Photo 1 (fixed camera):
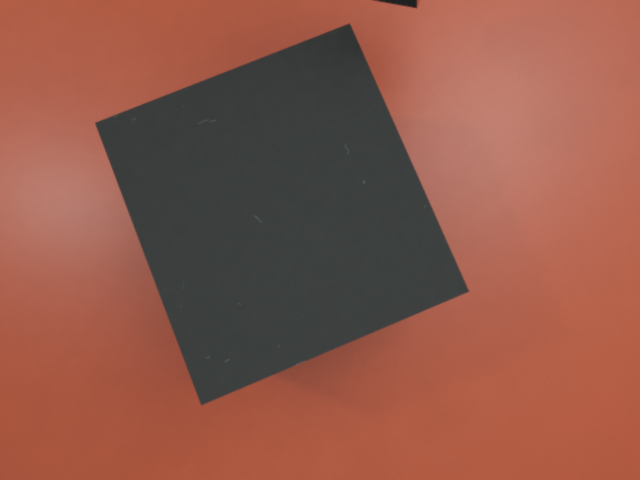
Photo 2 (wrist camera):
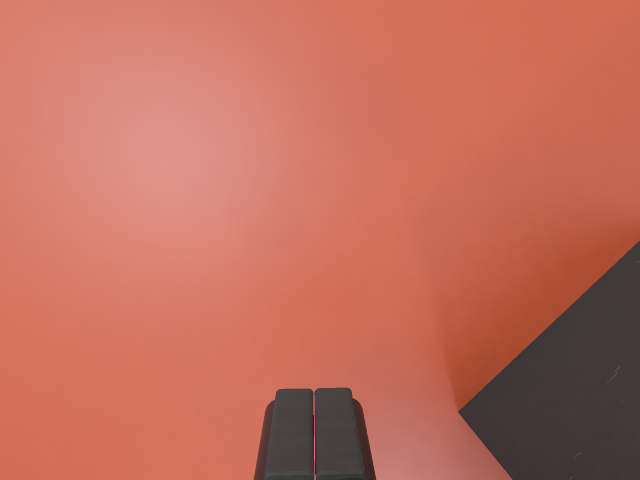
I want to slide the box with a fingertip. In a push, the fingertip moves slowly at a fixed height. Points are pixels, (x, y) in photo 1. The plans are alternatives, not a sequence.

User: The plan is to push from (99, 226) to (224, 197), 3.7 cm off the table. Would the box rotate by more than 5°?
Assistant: Yes.

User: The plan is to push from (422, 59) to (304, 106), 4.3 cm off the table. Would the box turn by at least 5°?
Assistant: Yes.

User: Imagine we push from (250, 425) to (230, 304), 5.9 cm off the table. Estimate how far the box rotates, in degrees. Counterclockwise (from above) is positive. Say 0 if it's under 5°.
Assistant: -19
